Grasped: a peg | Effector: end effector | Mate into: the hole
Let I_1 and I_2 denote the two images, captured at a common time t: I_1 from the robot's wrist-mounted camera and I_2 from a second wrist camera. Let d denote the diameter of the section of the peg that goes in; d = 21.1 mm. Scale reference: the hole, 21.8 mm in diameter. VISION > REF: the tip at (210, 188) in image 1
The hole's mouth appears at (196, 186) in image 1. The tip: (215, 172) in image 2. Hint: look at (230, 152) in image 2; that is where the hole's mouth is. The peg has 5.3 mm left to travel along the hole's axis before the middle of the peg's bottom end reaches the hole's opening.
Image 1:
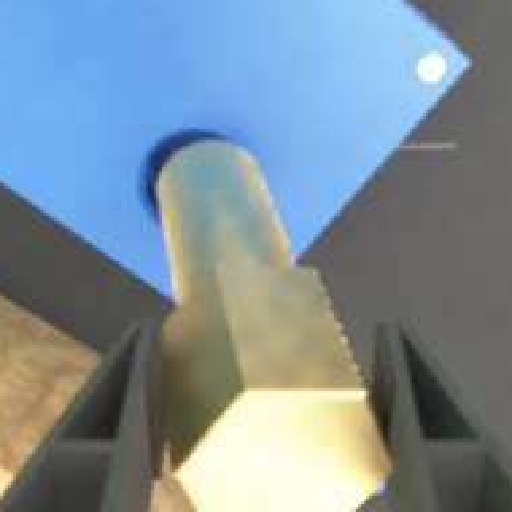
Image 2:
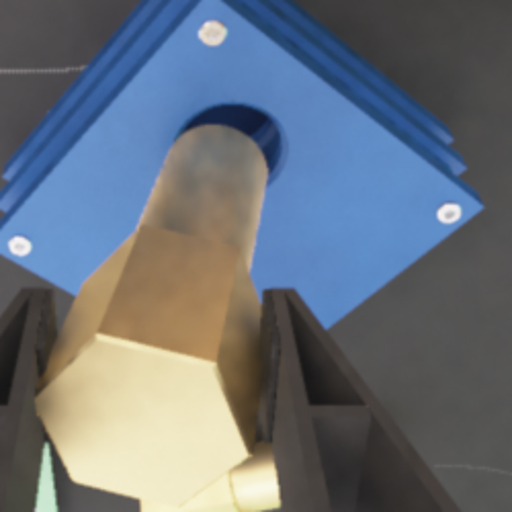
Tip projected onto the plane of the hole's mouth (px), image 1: (211, 179)
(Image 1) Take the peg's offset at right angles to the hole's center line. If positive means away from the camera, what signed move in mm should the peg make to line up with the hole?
+2.1 mm
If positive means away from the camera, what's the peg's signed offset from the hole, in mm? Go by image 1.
-2.1 mm
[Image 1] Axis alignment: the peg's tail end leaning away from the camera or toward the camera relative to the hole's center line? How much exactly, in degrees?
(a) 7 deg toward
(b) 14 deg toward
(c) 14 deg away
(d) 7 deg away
d
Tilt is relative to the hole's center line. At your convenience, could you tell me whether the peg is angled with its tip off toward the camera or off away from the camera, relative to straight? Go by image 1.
Toward
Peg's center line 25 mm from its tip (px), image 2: (197, 232)
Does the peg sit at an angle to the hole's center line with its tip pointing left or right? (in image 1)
Left
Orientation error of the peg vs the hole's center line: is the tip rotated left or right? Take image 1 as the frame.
Left
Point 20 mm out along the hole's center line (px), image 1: (188, 222)
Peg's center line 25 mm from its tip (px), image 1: (228, 255)
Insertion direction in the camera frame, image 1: [0.00, -0.44, 0.90]
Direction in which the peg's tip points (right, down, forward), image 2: [0.18, -0.52, 0.84]
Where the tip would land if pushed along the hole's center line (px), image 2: (214, 158)
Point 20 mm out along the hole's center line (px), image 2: (236, 211)
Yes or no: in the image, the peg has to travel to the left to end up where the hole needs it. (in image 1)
Yes
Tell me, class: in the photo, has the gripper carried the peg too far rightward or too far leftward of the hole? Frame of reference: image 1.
It has carried it too far rightward.
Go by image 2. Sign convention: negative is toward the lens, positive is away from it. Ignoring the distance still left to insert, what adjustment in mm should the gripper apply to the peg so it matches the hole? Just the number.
-1.0
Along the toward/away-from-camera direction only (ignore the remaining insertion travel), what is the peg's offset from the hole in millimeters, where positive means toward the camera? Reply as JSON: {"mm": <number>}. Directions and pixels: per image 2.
{"mm": -1.0}
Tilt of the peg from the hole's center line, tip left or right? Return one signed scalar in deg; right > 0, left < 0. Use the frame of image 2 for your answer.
9
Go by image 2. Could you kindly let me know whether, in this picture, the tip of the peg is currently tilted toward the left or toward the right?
The tip is tilted toward the right.
